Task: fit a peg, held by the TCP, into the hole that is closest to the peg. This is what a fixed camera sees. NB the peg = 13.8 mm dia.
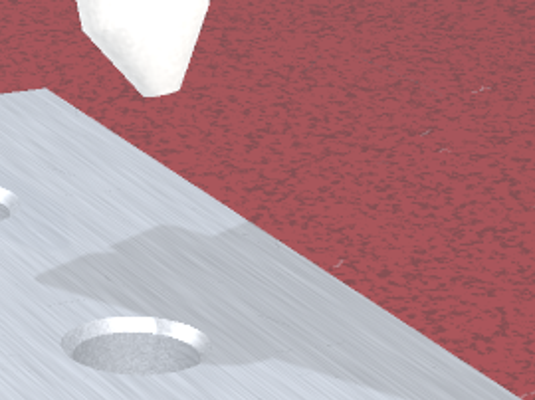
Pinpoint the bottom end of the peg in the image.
(161, 93)

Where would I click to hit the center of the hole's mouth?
(136, 345)

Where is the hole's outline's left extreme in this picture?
(72, 343)

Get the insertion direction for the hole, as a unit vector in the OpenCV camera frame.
[-0.03, 0.88, 0.47]

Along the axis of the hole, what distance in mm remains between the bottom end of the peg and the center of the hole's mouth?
28.2 mm

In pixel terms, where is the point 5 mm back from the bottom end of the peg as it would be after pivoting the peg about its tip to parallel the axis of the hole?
(163, 47)

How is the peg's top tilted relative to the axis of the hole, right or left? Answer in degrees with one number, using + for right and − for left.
-14

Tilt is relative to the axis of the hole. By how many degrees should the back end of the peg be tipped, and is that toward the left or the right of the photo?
14°, toward the right.

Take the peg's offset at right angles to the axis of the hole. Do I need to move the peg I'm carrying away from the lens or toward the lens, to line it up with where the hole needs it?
I need to move it toward the lens.

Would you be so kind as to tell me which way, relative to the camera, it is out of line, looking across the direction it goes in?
Away from the camera

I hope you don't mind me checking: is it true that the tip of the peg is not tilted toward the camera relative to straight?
No

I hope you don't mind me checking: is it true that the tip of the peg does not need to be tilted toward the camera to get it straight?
Yes
